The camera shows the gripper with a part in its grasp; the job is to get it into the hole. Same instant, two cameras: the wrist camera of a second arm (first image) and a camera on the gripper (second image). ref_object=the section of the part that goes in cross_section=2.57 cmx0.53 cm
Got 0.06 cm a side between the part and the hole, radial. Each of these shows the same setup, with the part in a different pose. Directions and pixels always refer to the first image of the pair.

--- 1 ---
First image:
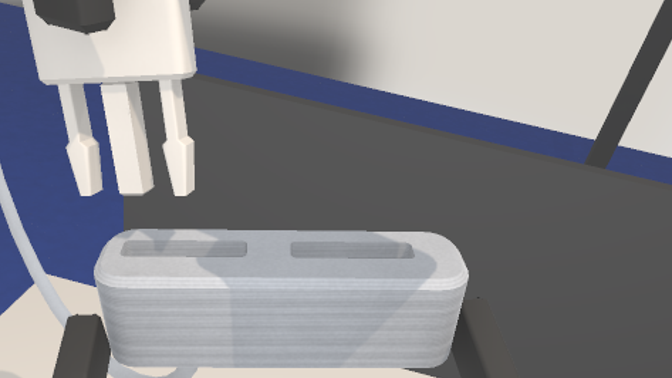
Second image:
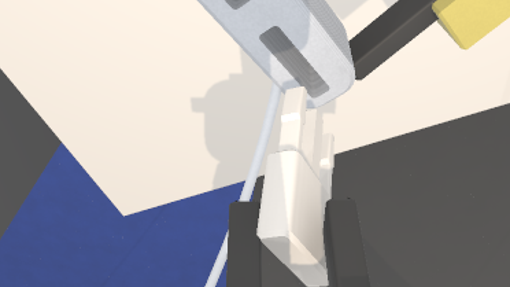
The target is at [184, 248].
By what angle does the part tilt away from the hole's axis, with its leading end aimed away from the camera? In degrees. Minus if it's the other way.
-13
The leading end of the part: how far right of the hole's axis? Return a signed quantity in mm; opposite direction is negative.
-8.2
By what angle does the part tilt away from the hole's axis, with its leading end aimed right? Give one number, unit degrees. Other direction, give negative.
1
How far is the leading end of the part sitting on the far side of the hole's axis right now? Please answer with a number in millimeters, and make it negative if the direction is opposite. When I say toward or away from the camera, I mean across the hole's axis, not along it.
3.8
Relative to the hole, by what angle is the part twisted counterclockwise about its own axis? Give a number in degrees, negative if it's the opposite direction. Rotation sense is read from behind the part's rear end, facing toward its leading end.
-12
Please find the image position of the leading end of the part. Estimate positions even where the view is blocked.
[137, 192]

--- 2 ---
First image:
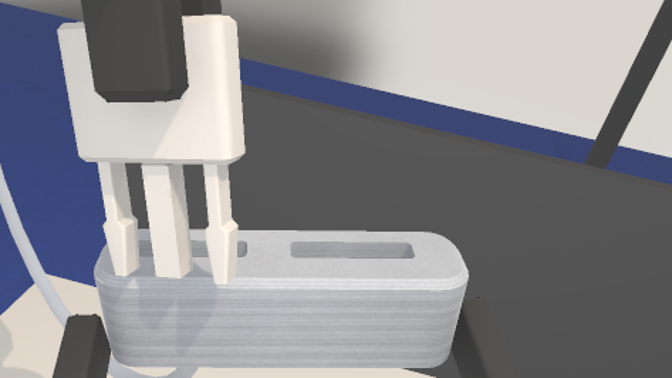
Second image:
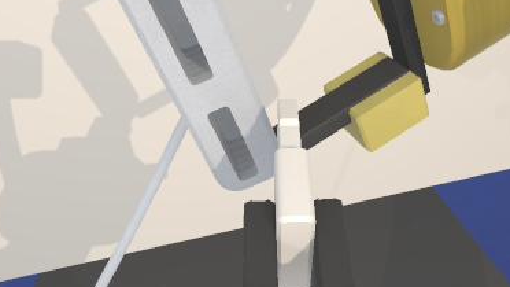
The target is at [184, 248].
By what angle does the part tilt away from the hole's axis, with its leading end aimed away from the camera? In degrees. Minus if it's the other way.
-15
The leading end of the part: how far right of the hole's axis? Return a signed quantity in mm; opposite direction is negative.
-2.4
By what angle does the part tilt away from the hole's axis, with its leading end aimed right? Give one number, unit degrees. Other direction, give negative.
0
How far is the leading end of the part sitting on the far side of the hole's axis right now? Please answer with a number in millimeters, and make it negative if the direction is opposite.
-15.0
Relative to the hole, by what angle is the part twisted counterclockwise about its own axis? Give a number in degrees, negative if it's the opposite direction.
-17
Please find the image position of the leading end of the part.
[175, 274]

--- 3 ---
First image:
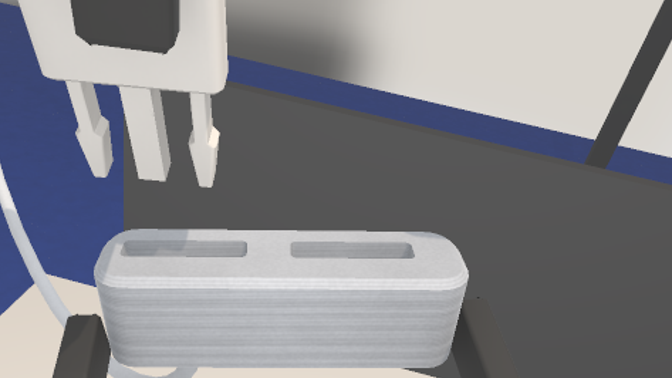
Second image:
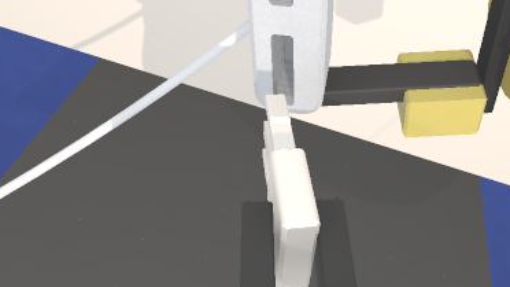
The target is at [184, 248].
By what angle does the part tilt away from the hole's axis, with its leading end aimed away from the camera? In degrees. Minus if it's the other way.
17
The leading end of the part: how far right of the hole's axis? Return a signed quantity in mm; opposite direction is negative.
-4.1
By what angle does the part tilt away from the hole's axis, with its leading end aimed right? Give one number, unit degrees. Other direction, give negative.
2
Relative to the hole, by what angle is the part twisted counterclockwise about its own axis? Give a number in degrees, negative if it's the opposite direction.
-5
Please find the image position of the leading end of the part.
[155, 172]

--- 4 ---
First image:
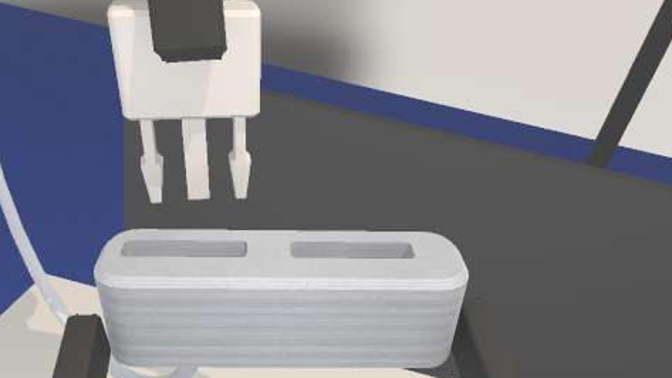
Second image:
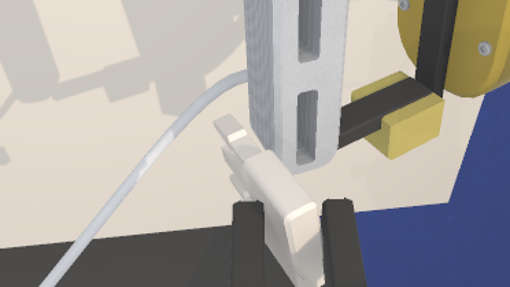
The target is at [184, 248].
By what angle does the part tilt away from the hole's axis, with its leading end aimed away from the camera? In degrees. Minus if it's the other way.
5
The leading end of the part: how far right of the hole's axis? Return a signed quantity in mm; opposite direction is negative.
4.3
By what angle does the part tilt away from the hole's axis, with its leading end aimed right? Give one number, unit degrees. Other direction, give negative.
0
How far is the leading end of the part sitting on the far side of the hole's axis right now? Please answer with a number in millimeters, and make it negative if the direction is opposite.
23.2
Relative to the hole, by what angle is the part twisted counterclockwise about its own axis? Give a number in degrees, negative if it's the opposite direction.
8
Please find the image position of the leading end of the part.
[198, 194]

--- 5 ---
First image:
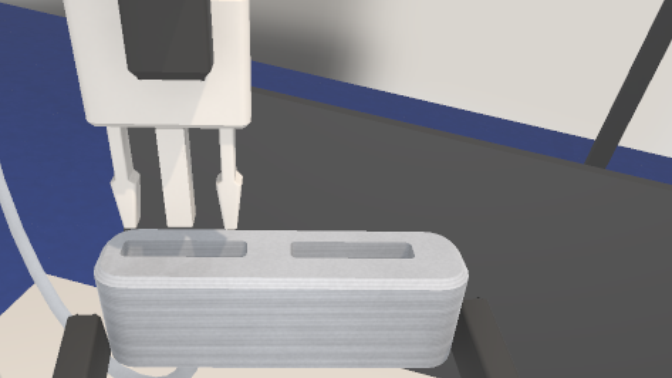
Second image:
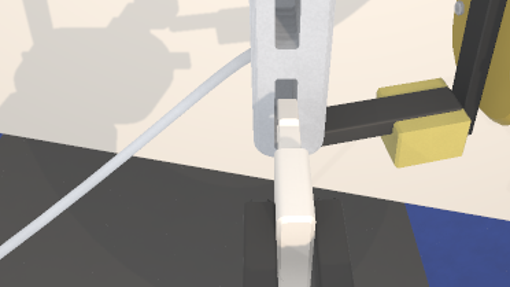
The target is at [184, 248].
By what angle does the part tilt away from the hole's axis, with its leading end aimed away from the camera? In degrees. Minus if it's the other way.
0
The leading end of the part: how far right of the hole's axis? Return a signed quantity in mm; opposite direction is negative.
0.0
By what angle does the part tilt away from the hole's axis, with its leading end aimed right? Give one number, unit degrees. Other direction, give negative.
0
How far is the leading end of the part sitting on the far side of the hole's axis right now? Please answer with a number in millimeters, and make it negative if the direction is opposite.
0.0
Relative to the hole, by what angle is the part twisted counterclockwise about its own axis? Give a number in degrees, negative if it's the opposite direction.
0
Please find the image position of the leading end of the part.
[182, 222]
